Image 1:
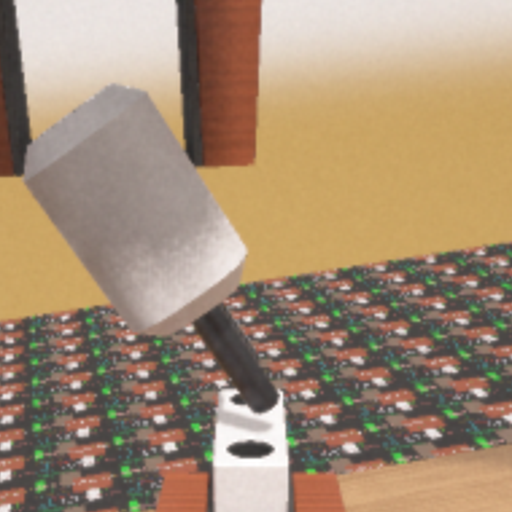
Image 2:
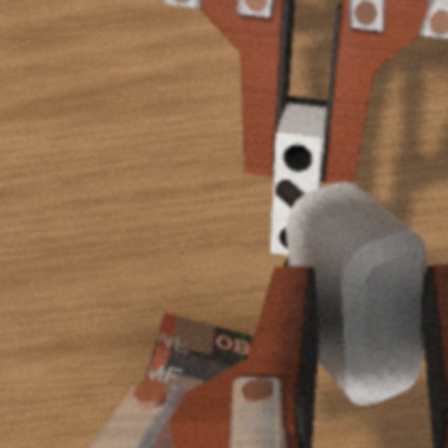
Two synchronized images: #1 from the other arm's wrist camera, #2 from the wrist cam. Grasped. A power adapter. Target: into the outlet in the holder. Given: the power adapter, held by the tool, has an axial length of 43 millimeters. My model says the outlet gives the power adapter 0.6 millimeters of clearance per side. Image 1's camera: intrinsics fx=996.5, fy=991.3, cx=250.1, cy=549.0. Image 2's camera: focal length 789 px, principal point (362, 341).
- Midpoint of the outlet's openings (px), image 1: (250, 422)
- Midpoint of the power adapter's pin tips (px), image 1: (258, 386)
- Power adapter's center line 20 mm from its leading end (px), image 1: (177, 267)
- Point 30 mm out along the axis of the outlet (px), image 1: (250, 196)
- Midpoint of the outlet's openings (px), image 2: (295, 199)
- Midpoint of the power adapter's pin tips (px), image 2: (287, 227)
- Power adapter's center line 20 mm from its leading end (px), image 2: (332, 271)
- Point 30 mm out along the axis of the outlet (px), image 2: (278, 273)
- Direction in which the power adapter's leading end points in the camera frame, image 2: [-0.51, -0.54, 0.67]
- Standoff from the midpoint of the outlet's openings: 3.5 mm
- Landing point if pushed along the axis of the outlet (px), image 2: (288, 219)
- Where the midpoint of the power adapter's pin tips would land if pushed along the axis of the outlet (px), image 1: (258, 410)

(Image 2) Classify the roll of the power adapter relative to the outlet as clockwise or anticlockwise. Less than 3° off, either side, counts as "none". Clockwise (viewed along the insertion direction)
Anticlockwise

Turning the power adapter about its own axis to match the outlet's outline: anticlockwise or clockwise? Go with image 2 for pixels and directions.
Clockwise

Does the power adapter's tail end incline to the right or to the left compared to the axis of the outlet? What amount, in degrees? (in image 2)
32.0° right

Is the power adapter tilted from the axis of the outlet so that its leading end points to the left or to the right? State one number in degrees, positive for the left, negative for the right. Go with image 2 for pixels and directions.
+32.0

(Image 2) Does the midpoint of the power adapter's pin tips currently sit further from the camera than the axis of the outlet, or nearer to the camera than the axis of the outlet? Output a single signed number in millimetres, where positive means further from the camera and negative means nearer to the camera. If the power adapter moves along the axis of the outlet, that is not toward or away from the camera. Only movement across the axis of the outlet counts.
+5.1

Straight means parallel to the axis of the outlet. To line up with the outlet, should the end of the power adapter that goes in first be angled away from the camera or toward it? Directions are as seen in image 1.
toward
